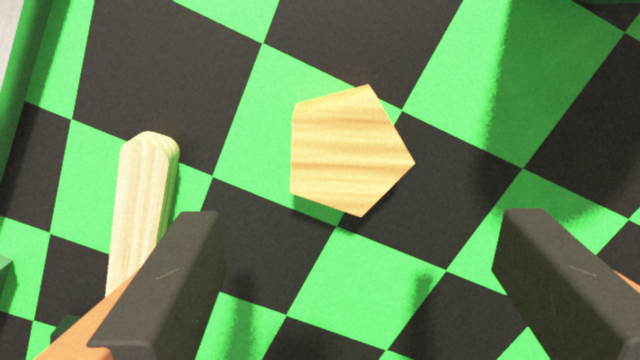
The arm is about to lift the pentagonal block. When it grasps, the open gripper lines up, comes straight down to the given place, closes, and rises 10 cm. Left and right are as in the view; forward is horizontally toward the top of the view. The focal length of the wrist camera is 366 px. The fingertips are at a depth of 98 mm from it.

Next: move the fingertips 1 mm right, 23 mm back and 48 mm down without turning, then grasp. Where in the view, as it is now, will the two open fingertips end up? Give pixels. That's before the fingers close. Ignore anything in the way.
[260, 224] and [436, 223]

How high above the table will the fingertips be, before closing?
11 mm

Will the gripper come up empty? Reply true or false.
true

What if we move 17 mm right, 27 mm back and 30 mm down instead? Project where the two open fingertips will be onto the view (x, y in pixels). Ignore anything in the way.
[296, 259] and [492, 258]

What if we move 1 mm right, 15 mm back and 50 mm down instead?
[259, 204] and [437, 202]
